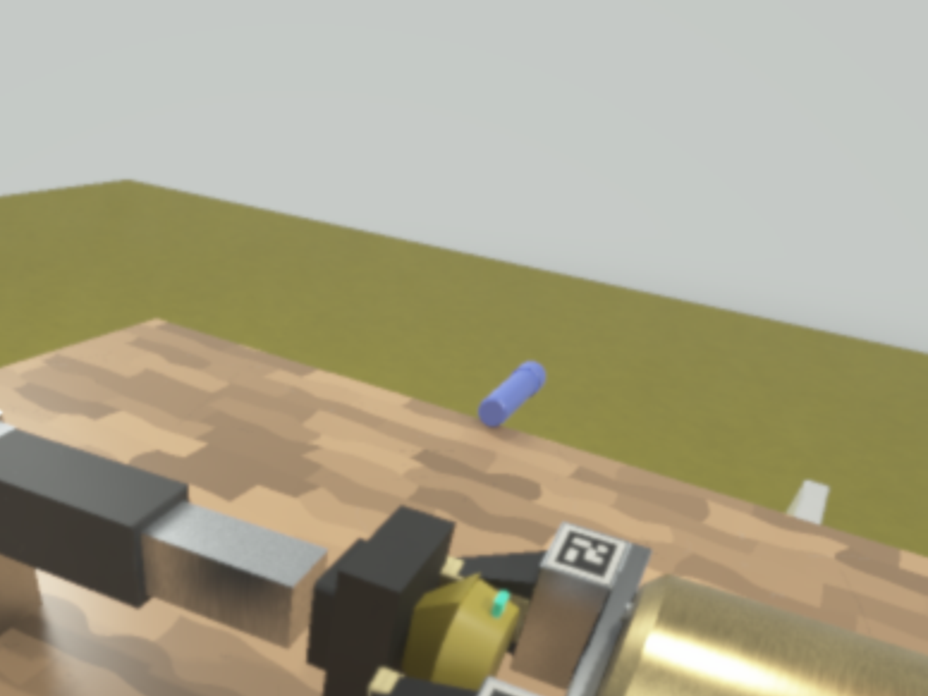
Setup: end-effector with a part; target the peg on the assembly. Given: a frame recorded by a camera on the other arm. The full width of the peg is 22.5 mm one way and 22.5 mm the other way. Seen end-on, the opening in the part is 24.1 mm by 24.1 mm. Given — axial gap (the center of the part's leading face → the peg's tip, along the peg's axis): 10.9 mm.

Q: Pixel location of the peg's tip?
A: [308, 599]
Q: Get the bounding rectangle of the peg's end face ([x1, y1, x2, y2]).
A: [288, 549, 328, 649]
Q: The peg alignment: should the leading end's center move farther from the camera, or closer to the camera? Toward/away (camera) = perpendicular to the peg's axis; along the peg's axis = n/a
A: farther
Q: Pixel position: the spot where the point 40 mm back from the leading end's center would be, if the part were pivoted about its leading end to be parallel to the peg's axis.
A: [473, 651]
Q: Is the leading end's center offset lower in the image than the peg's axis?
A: no
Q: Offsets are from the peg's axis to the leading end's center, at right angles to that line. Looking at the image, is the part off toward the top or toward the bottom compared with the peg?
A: It's off toward the top of the image.
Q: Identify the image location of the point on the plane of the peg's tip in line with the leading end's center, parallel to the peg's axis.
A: [296, 587]
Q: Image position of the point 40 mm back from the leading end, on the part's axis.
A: [472, 653]
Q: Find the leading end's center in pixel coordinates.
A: [332, 600]
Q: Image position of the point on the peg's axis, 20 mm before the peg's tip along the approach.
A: [370, 622]
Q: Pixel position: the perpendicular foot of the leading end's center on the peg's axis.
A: [342, 611]
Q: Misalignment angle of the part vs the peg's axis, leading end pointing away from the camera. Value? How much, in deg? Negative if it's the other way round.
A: 1
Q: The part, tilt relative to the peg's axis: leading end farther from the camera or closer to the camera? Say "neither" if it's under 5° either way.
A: neither
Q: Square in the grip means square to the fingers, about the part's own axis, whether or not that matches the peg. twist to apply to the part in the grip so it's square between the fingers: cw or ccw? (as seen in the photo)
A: ccw
